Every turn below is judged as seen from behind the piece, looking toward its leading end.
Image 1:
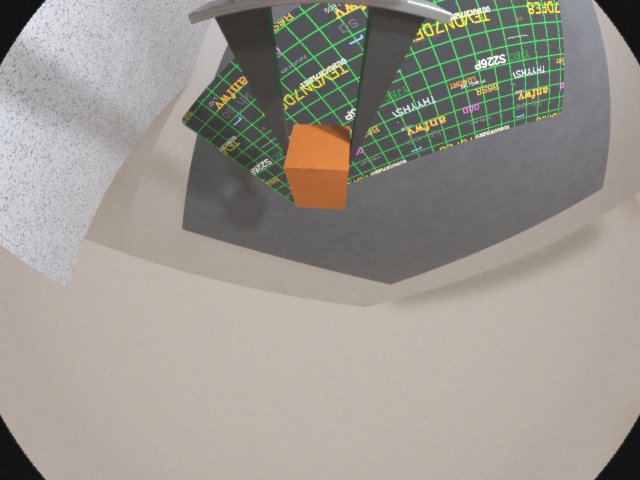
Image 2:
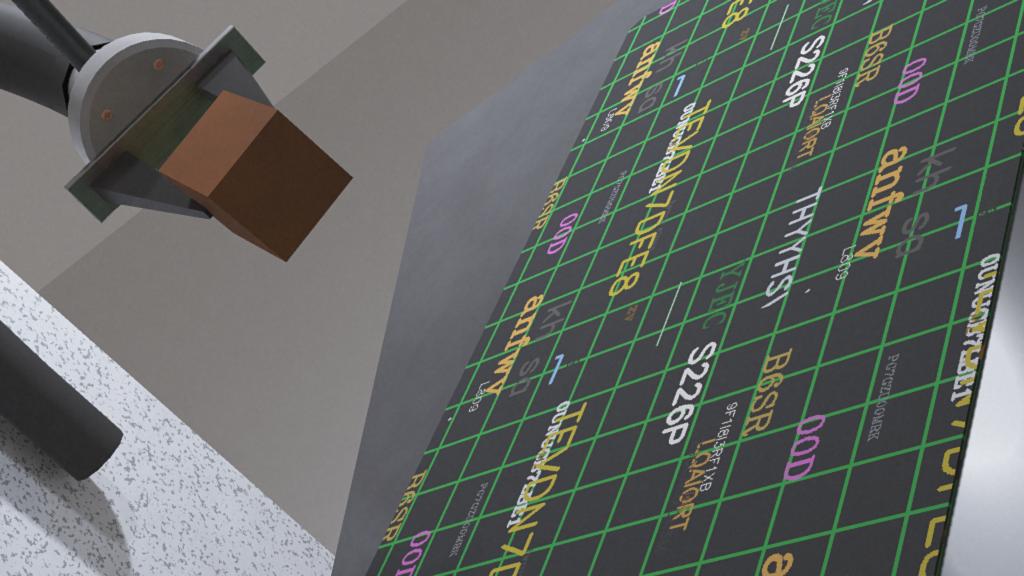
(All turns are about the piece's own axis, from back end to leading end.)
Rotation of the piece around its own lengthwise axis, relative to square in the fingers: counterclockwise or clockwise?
clockwise
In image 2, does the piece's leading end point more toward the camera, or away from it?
toward
